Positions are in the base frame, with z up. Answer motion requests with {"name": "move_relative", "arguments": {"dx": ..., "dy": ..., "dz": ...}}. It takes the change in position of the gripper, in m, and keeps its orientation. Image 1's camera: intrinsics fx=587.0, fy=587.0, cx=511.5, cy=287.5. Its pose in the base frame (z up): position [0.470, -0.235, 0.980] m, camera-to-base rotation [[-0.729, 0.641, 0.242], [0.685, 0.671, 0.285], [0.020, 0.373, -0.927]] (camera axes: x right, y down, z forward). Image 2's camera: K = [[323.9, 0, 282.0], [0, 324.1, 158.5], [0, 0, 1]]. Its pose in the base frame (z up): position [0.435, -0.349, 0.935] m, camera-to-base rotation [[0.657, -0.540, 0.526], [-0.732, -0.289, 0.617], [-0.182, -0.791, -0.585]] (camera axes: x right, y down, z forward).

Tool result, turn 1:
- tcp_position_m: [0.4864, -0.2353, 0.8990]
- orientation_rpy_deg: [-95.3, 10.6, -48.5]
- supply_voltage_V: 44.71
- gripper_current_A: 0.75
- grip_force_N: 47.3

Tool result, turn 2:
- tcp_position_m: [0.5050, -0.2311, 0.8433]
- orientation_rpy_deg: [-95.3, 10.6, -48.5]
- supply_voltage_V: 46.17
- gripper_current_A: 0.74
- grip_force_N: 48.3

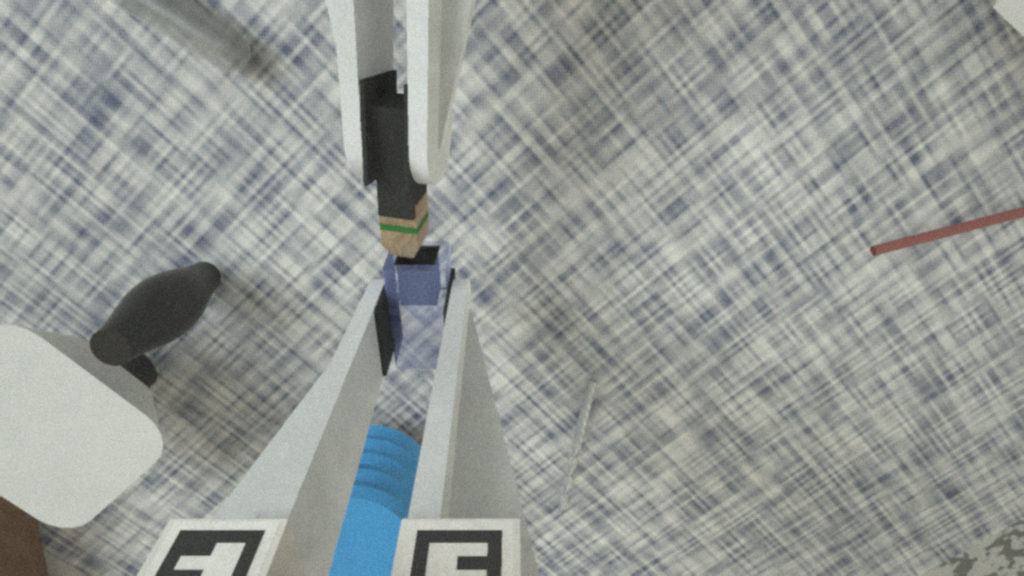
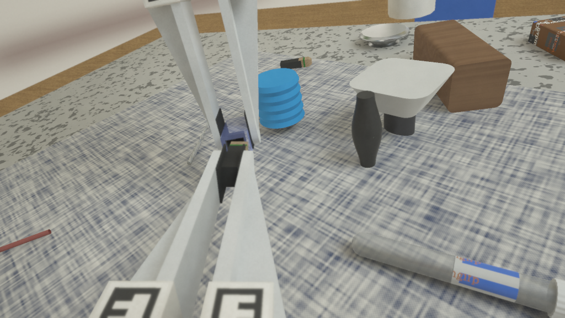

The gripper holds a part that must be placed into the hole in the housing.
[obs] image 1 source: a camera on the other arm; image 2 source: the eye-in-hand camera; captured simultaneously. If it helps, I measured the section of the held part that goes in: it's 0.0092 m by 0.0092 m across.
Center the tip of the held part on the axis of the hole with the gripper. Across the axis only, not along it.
{"name": "move_relative", "arguments": {"dx": -0.0020, "dy": 0.0018, "dz": -0.0001}}
